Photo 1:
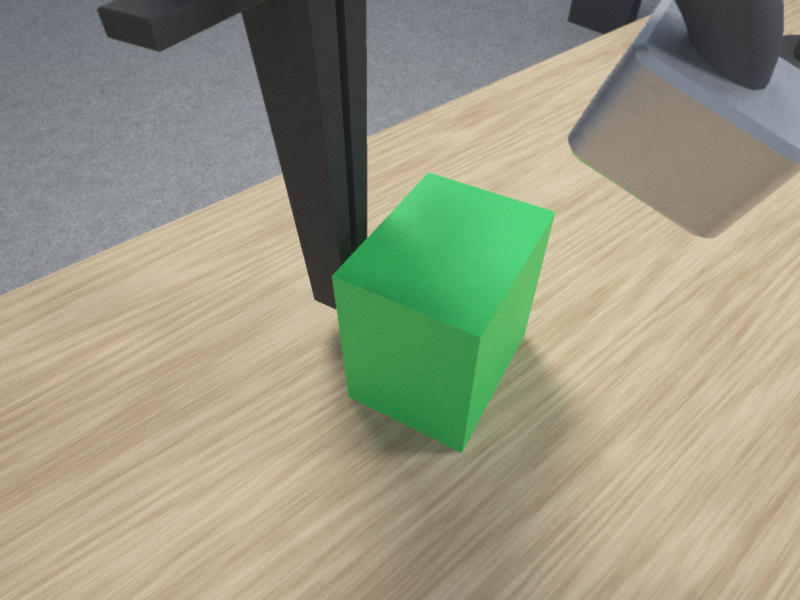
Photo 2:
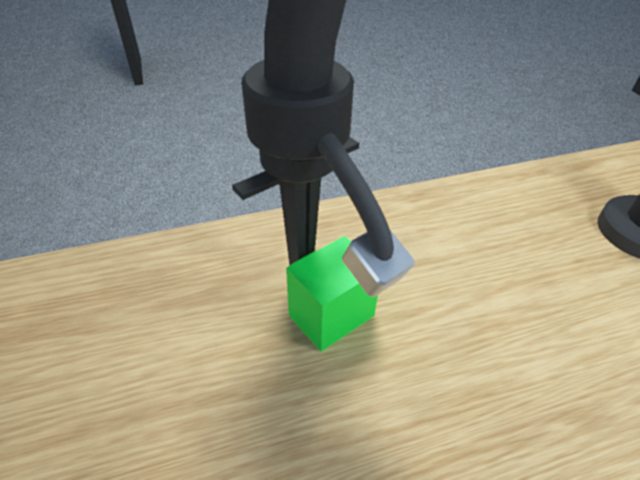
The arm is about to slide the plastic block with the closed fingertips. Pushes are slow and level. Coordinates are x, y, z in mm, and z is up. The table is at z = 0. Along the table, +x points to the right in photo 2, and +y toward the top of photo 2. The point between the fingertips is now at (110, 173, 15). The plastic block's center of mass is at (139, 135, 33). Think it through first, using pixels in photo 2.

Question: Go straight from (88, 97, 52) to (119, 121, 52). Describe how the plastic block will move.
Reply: Center of mass: (332, 293)
Path: (269, 316) to (310, 292)
Looking along the push, its line passes 1 mm left of the center of mass.
That leaves almost no lever to turn it.
Answer: It slides along with almost no turn.
